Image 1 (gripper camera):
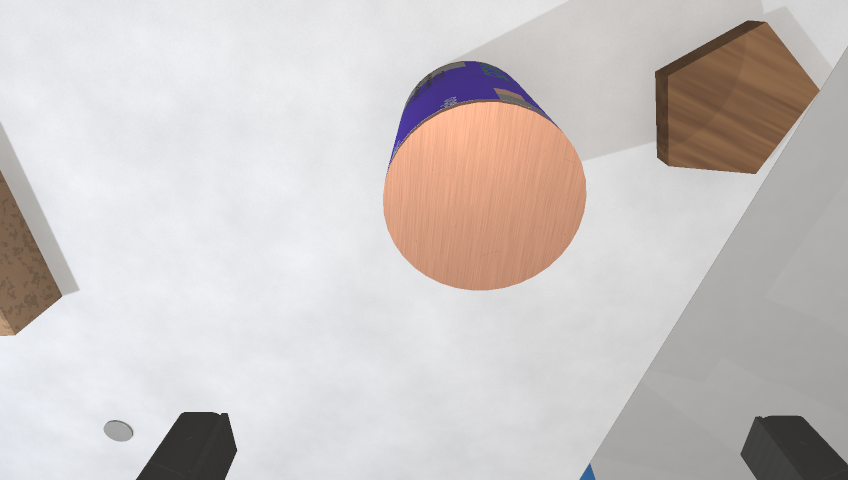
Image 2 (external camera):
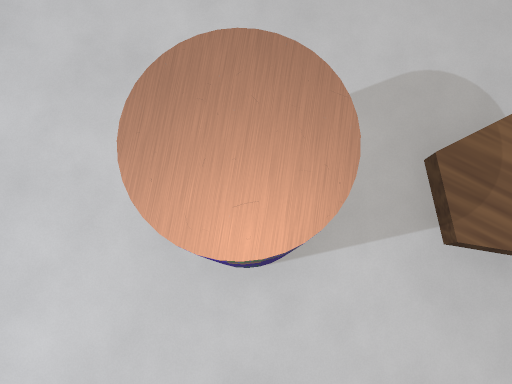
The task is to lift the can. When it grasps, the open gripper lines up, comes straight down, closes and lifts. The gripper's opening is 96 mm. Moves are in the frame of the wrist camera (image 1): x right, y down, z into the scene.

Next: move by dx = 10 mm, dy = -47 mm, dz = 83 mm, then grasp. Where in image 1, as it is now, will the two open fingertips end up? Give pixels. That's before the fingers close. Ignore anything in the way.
(352, 209) and (622, 208)

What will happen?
The fingers miss it, and close on air.
